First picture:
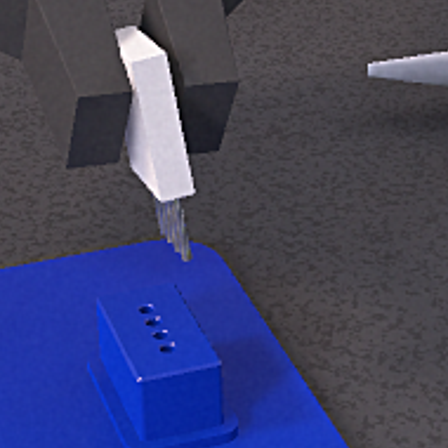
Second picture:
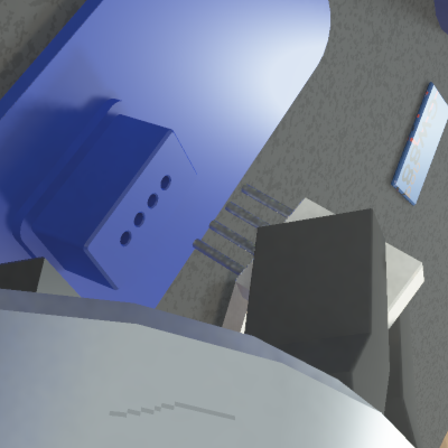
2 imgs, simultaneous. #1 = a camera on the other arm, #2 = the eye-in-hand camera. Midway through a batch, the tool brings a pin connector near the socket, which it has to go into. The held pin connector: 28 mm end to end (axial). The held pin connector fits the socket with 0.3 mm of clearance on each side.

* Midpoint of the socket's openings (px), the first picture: (156, 327)
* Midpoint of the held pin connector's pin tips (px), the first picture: (176, 245)
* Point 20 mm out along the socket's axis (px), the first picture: (149, 200)
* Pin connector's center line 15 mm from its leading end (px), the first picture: (153, 140)
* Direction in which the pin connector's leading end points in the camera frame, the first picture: [0.18, 0.89, 0.42]
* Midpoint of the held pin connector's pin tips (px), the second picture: (220, 214)
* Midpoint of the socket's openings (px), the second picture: (146, 210)
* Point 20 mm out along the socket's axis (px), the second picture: (259, 249)
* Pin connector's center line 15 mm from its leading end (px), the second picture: (306, 266)
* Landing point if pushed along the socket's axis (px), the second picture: (145, 189)
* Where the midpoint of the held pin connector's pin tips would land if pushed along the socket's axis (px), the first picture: (180, 330)

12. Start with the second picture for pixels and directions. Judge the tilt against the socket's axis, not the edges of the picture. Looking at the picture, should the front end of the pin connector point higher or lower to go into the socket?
lower

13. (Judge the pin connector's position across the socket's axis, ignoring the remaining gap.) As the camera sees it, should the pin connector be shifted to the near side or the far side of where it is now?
the far side

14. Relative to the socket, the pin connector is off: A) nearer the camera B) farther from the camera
A

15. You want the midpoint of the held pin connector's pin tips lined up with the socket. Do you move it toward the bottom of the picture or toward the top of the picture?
Down

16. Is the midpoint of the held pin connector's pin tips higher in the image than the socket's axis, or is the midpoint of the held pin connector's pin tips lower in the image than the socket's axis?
Higher
